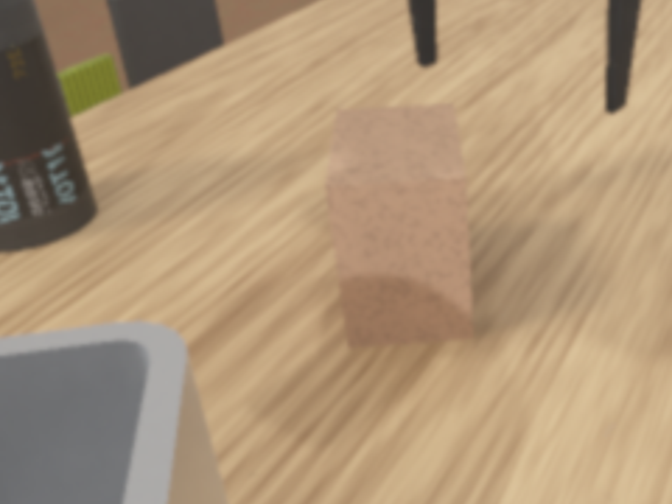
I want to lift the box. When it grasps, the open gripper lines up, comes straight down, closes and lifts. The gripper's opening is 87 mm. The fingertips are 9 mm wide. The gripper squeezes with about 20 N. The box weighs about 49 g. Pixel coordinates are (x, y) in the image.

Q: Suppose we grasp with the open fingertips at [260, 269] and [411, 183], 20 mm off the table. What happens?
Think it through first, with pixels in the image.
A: Way in: clear.
The fingers overlap it by 44 mm from their tips.
They meet a corner or a slope.
That's too steep for friction to hold.
Answer: It slips out as the fingers close.
